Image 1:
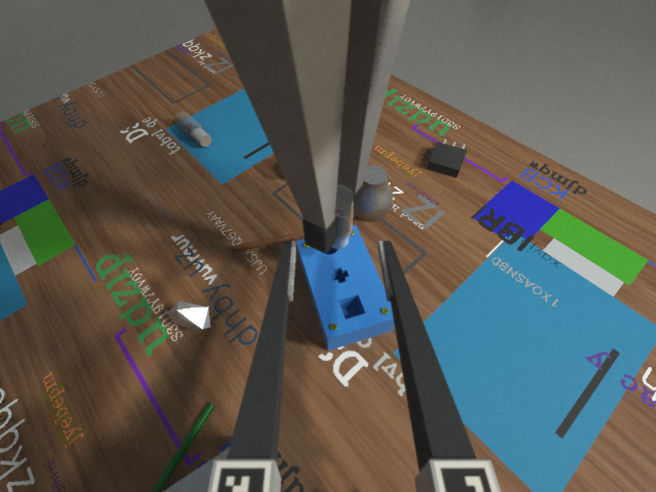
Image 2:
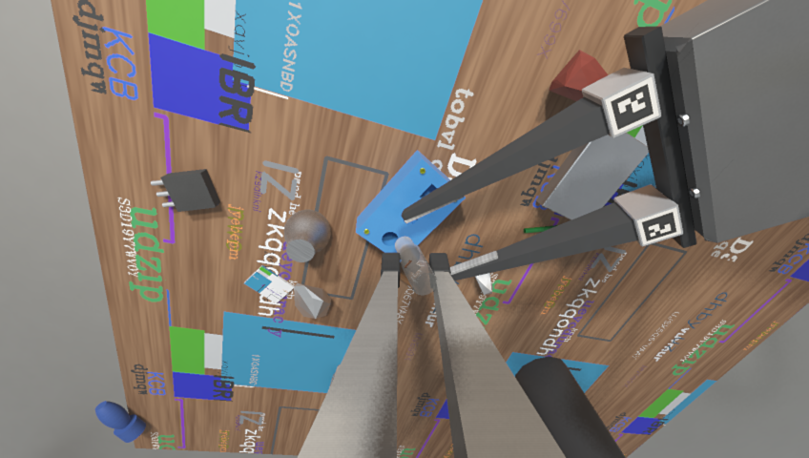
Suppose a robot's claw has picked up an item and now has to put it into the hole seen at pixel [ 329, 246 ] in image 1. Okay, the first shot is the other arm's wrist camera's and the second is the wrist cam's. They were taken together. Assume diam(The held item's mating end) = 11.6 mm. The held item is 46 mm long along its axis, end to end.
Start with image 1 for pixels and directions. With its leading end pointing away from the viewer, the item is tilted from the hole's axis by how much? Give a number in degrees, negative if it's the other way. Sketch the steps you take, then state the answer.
Leading end at [338, 239]
30 mm back along its center line: [338, 214]
If it were straight, that would be at [338, 205]
The difference has a component of 8.0 px toward the viewer
At about 1.61 px/mm, that's 8.0 / 1.61 = 5.0 mm
Its back end leans asin(5.0 / 30) = 10° that way, so its leading end points away from the viewer
Answer: 10
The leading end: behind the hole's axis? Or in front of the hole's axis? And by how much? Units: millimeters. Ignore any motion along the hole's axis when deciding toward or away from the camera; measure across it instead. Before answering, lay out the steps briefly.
Image 1: leading end at [338, 239], hole at [329, 246]
Image 2: leading end at [403, 244], hole at [390, 238]
Let g be the gap along the axis, d the offset away from image 1's camera, and s the offset to the right in image 1
s ≈ 5.4 mm
In image 1 it looks 3.8 mm out along the axis: 0.54 g + 0.84 d - 0.02 s = 3.8
In image 2 it looks 8.2 mm across the axis (right is positive): -0.89 d - 0.45 s = 8.2
Solving: g = 25.8 mm, d = -11.9 mm
Answer: in front, 11.9 mm
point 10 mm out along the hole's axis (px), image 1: [329, 238]
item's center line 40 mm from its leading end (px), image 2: [421, 278]
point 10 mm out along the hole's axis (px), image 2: [390, 246]
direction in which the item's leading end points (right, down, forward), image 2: [-0.24, -0.39, 0.89]
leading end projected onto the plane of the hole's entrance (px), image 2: [400, 225]
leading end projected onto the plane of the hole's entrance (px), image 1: [337, 262]
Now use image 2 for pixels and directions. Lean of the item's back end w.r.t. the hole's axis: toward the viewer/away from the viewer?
toward
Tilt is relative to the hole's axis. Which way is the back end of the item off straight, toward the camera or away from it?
Toward the camera, by 4°.
